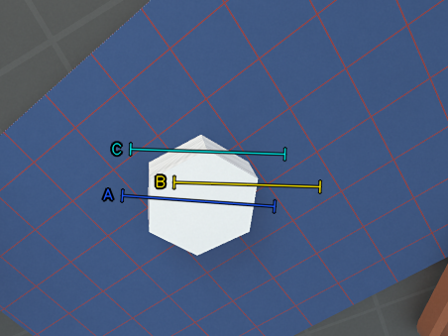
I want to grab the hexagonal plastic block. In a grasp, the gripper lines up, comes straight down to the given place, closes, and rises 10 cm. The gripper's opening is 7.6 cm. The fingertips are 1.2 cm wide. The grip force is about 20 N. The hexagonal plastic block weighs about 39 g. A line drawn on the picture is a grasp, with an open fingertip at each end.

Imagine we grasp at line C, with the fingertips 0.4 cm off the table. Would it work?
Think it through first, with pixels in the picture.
Open fingertips: (130, 149) and (284, 154)
Way in: clear.
The fingers overlap it by 1.6 cm from their tips.
They meet a corner or a slope.
That's too steep for friction to hold.
Answer: No
